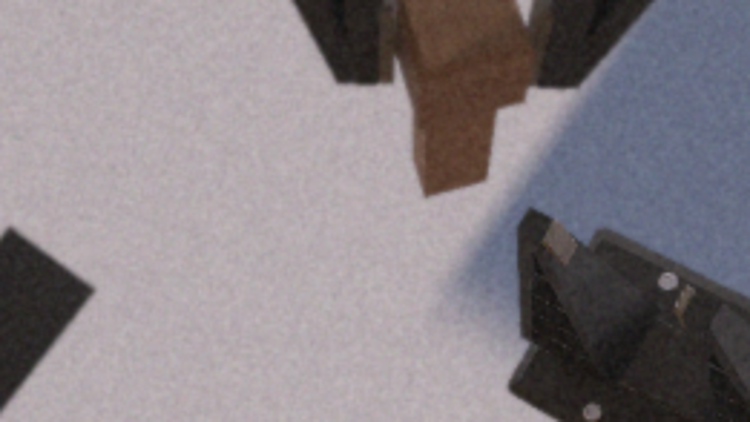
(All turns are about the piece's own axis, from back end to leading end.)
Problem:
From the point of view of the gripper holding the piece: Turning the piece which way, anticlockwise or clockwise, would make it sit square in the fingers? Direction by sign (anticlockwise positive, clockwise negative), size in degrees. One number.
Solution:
-16
